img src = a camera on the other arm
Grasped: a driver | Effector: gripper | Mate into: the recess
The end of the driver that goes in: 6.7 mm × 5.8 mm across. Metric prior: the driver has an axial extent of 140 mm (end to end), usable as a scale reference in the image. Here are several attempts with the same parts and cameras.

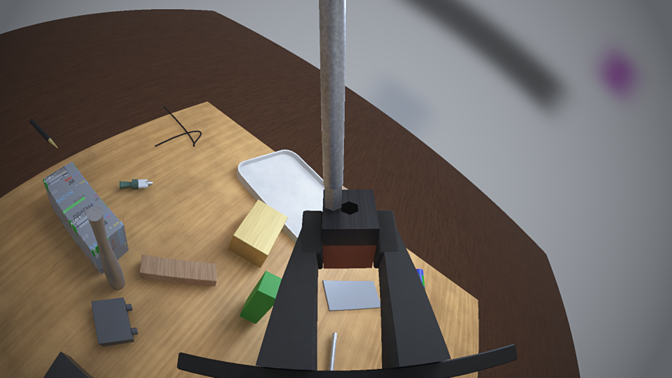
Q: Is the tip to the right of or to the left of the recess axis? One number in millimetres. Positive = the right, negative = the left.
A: -5.9
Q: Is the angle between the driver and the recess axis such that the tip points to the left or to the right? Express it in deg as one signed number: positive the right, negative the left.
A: 0
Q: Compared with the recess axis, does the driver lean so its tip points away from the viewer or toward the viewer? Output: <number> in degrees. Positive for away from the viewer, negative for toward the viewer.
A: -2
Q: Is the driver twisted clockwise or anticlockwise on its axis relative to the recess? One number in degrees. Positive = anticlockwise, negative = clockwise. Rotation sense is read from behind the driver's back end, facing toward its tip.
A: 1

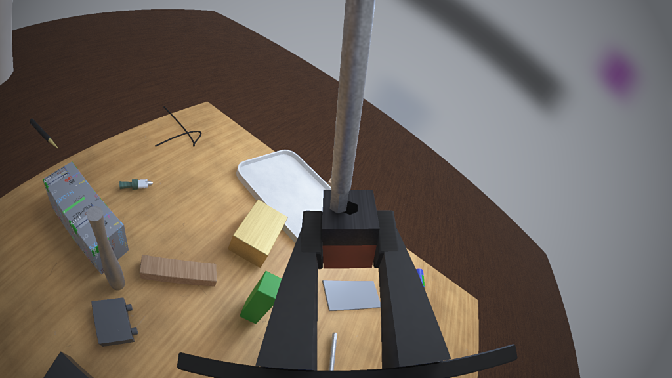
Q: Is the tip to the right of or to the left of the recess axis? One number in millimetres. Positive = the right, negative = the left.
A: -4.0
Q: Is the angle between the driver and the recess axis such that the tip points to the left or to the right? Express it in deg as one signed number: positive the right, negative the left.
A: -4
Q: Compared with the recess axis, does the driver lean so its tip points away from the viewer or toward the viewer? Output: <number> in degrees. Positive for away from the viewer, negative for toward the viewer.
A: 3
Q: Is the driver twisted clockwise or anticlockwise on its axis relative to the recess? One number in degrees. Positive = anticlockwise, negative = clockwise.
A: -7

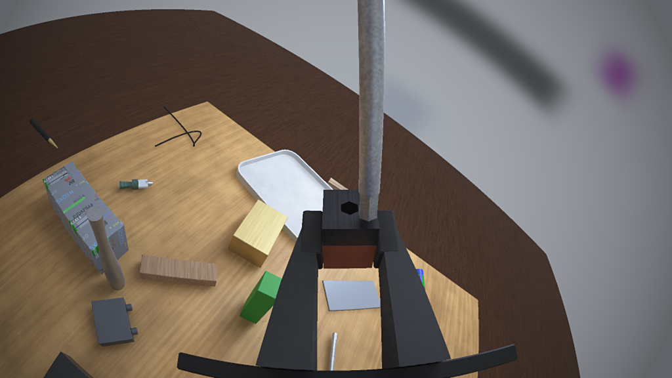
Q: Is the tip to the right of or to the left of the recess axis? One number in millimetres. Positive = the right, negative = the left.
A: 6.6
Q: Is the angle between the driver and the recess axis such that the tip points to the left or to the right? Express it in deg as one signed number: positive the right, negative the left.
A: 3
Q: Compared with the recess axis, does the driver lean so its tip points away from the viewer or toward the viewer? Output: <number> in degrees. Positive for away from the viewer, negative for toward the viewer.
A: -7
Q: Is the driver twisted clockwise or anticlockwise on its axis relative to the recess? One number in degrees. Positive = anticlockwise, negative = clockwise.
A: -3

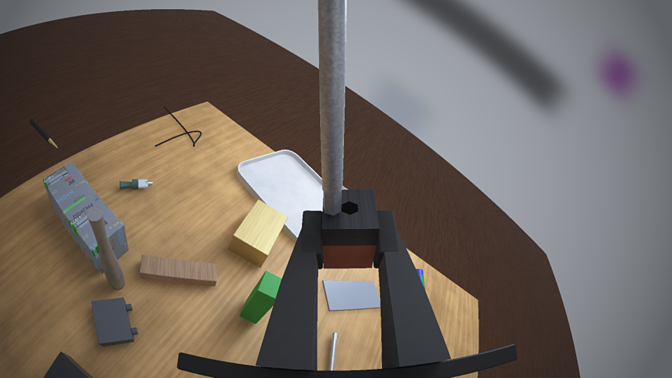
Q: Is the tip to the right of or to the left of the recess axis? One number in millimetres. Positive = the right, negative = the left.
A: -6.1
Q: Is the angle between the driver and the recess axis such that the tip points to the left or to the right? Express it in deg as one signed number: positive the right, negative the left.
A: 0
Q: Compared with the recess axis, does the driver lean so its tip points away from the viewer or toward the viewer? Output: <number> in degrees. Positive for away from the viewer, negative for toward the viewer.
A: 0
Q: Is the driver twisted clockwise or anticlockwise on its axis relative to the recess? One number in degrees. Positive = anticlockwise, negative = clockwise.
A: 9

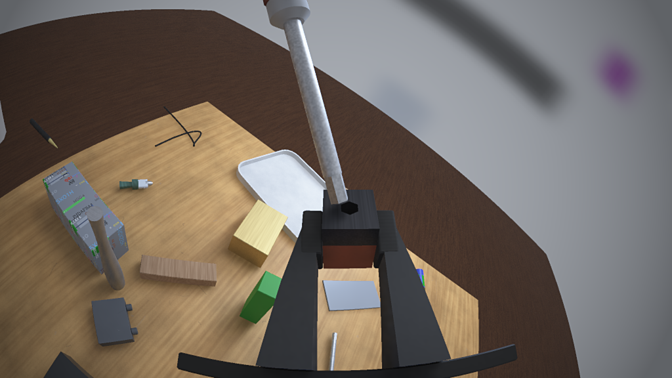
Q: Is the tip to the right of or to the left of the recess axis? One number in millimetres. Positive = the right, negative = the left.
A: -3.5
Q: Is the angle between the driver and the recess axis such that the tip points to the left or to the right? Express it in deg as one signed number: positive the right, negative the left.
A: 17
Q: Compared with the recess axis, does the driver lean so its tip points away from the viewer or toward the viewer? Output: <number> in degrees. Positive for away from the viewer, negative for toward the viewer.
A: -30
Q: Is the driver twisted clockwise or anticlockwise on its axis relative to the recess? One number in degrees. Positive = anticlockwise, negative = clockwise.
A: -4

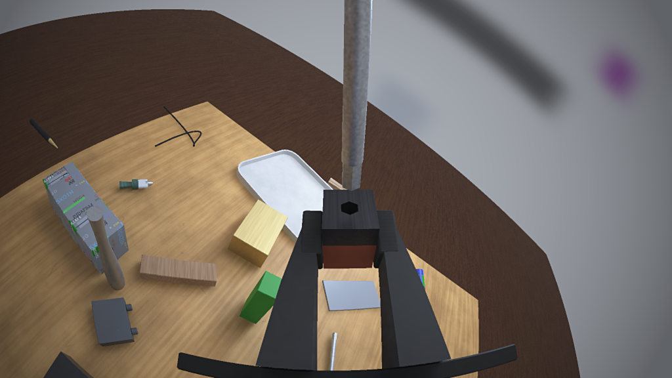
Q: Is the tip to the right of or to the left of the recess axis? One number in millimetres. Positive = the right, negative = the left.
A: 0.0
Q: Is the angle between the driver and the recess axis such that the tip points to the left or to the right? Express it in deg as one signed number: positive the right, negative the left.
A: 0
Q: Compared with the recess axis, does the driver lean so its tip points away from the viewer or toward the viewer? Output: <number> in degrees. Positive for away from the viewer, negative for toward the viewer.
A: 0
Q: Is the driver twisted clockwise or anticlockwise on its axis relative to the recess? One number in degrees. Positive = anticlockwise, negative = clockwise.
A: 0

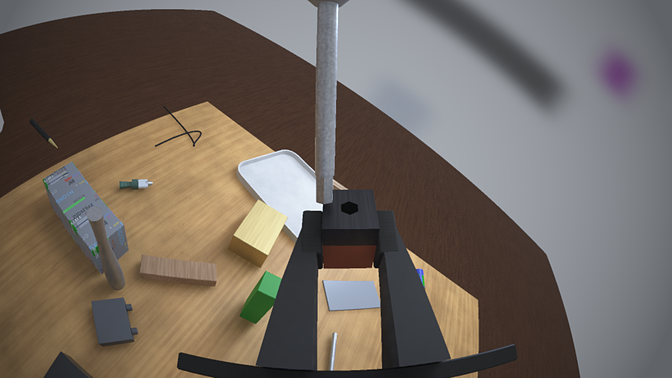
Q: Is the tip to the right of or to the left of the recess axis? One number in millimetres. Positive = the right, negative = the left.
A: -9.1
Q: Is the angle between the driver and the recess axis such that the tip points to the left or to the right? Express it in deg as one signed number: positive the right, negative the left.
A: -1
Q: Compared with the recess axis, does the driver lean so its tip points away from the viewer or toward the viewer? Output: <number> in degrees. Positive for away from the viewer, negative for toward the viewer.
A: -20
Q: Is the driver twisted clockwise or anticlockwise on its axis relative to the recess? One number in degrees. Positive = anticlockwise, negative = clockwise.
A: -2

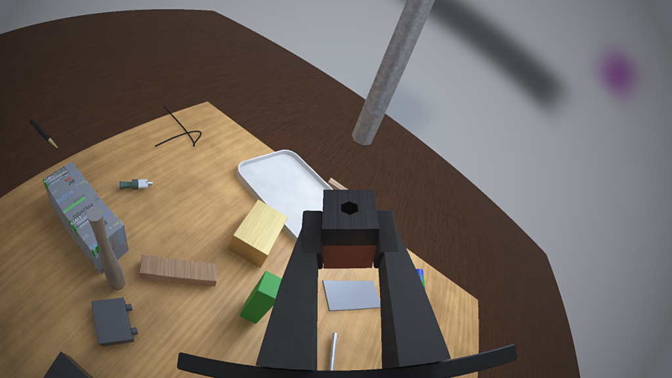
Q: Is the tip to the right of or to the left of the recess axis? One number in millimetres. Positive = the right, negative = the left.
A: 2.3
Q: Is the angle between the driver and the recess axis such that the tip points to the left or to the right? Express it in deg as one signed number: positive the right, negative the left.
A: -18
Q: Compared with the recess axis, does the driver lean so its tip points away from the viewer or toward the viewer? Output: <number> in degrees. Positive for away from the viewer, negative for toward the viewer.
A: -3
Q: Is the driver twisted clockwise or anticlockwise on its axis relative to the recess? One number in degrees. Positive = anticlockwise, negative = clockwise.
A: 7
